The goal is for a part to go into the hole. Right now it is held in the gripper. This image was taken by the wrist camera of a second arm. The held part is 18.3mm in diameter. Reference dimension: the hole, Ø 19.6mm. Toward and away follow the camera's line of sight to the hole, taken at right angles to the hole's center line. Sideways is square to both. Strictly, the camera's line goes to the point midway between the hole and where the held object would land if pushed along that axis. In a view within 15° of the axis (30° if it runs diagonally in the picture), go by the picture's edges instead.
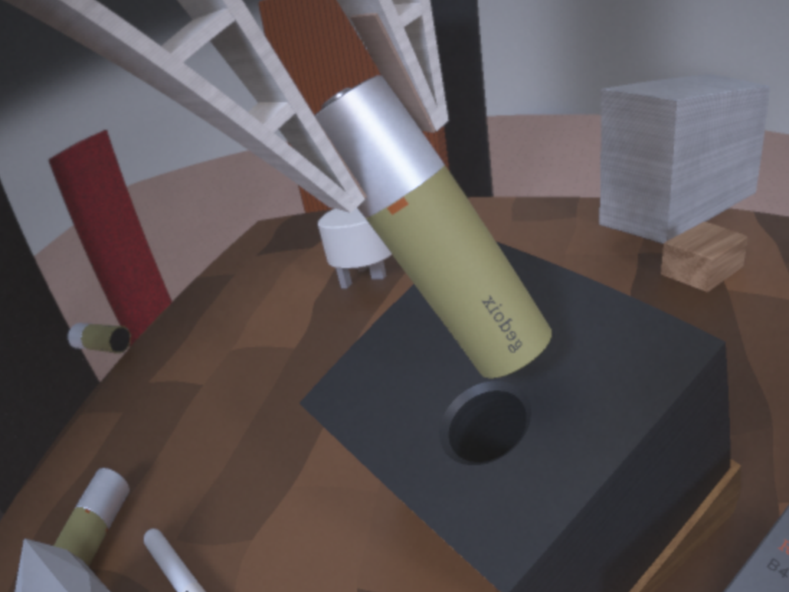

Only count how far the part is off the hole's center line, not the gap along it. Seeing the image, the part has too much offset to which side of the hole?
The right
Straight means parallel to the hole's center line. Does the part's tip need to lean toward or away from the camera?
It needs to lean away from the camera.
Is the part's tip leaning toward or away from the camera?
It's leaning toward the camera.
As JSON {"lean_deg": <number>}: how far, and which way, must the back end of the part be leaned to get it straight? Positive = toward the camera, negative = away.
{"lean_deg": 21}
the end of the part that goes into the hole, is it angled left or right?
right
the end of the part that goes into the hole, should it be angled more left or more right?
left
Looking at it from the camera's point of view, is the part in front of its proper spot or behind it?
behind
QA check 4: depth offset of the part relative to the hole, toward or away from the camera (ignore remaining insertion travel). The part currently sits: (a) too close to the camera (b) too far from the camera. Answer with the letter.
b
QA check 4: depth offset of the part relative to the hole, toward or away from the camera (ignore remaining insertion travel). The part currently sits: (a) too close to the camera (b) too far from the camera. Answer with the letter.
b
